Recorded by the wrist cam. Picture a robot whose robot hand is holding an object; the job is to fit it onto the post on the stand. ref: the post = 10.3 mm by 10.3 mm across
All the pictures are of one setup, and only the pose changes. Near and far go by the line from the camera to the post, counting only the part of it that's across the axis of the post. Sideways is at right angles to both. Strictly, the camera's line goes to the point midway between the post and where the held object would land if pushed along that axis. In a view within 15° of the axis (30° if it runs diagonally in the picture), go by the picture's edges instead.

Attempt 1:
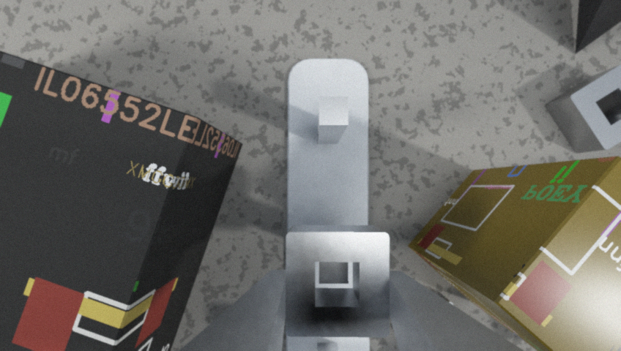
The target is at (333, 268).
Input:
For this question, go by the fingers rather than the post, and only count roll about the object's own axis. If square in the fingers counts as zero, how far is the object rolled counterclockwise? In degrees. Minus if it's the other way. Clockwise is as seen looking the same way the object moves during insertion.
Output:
0
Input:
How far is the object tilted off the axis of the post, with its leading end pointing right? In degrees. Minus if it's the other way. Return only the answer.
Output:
0
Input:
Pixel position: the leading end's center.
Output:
(333, 269)
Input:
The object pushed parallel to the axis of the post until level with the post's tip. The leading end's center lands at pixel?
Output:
(333, 268)

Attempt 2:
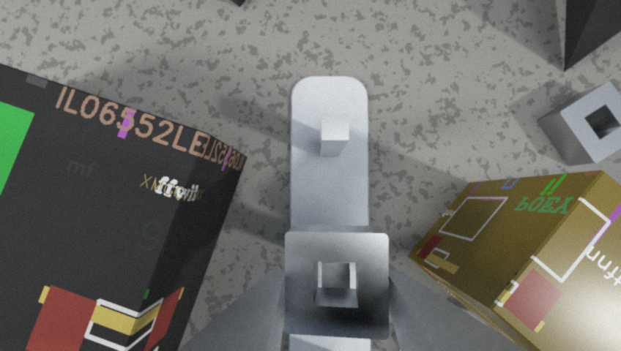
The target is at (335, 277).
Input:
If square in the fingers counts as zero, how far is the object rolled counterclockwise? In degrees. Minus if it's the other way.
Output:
0
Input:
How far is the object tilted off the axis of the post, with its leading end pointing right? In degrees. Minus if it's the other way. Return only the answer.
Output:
6
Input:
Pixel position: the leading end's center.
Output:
(336, 269)
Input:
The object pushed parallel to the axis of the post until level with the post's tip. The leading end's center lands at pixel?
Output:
(335, 265)

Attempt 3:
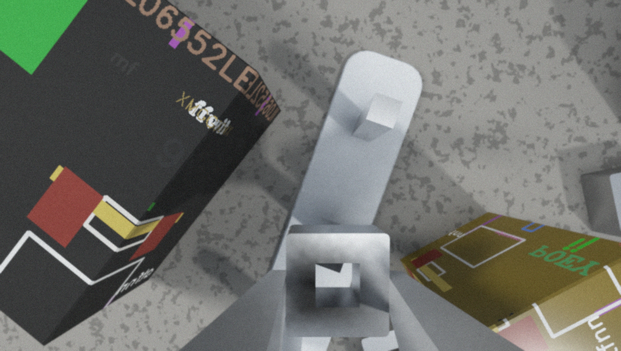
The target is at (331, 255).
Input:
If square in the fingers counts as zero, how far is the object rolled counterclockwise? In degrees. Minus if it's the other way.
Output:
0
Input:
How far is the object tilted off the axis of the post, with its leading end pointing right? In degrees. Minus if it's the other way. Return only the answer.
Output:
-2
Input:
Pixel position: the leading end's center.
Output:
(333, 268)
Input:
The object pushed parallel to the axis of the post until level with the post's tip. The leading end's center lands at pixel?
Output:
(332, 264)

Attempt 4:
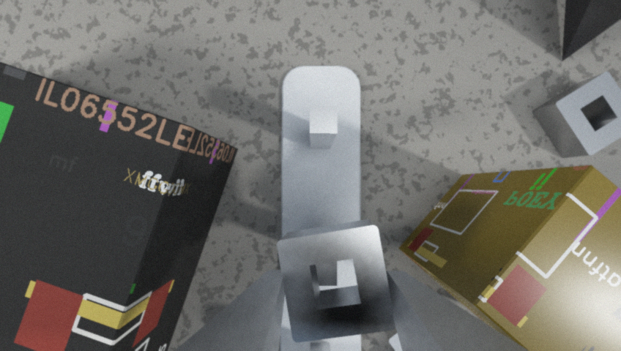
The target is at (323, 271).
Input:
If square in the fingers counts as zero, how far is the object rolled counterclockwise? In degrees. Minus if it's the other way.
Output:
10
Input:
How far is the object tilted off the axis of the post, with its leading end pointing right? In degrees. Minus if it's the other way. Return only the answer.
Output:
4
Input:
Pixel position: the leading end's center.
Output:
(335, 269)
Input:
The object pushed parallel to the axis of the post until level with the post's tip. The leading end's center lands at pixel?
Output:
(334, 265)

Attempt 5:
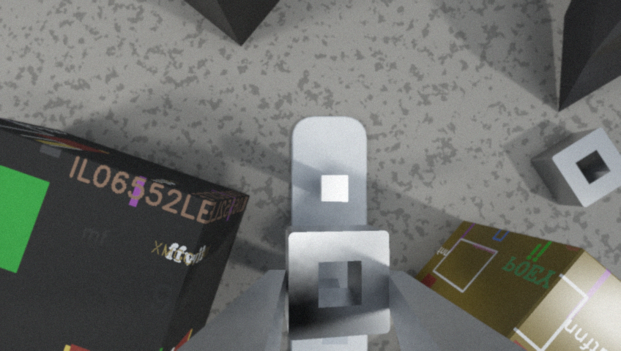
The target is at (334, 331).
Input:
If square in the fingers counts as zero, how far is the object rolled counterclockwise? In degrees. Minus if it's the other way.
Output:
0
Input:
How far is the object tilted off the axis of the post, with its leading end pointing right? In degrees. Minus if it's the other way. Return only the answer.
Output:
-9
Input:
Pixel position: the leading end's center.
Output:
(329, 269)
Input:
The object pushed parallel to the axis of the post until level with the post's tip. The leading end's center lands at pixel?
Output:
(327, 259)

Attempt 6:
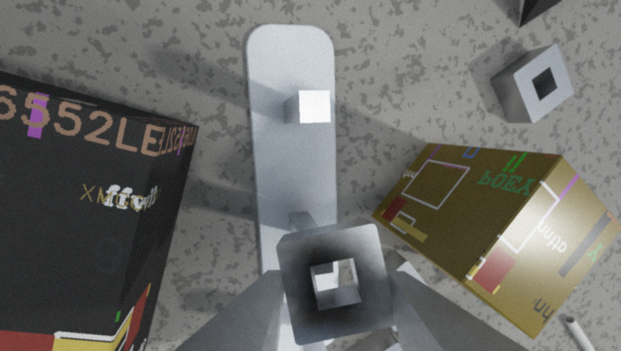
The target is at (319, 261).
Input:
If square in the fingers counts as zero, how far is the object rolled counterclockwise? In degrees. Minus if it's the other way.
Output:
12
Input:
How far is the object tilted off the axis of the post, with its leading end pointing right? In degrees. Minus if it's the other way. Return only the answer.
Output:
6
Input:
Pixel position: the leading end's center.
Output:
(332, 269)
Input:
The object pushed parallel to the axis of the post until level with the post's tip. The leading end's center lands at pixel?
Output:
(327, 260)
